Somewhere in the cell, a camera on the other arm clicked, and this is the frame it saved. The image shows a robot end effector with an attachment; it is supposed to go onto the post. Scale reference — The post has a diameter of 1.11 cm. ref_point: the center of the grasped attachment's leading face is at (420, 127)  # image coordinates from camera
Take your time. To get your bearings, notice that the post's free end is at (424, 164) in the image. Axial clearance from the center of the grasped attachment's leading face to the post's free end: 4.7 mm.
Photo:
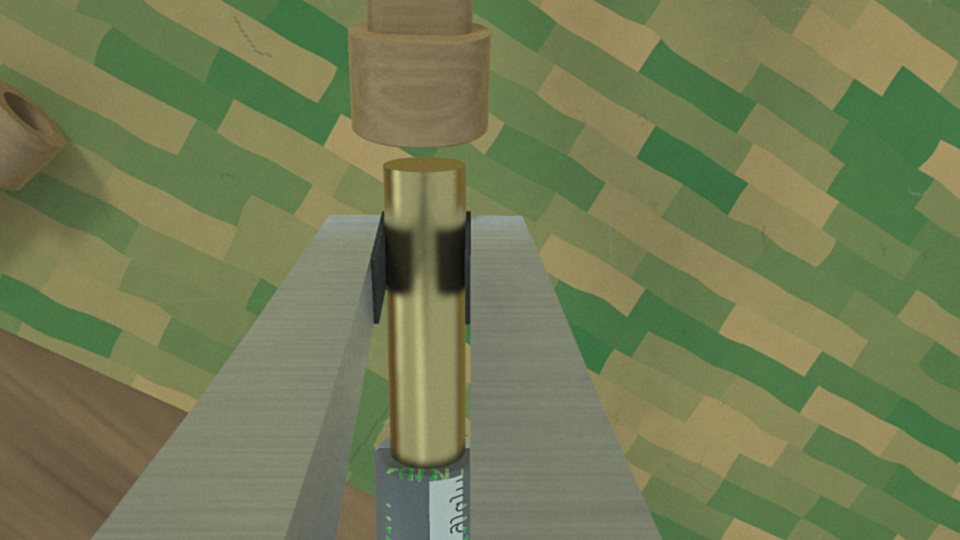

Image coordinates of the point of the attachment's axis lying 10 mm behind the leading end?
(419, 53)
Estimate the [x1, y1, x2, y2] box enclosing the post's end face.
[383, 156, 465, 172]
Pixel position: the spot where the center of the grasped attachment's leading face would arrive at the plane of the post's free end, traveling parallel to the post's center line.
(420, 162)
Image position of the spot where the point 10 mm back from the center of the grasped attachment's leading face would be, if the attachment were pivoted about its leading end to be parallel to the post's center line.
(419, 51)
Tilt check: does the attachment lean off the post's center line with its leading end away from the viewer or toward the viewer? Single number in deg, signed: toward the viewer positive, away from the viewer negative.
-8
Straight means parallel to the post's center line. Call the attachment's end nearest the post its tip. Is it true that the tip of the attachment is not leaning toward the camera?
Yes
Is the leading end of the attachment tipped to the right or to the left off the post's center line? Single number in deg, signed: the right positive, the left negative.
-1
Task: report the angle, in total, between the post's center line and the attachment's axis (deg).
8
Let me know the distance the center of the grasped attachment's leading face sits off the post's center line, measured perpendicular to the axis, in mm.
2
